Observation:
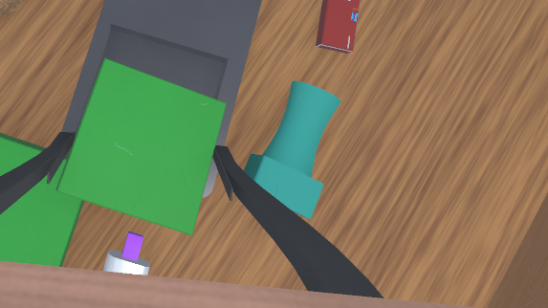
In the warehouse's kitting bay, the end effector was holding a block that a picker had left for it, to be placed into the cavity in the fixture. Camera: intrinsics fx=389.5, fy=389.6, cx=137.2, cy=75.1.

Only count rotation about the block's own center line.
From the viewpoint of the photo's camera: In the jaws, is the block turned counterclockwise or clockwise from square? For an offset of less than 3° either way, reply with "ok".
Clockwise
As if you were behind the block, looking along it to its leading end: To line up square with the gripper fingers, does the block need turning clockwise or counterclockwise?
Counterclockwise
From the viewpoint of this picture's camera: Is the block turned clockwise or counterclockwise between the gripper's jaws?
Clockwise
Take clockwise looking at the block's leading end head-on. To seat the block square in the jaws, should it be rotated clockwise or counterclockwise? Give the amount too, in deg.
Clockwise, 13°
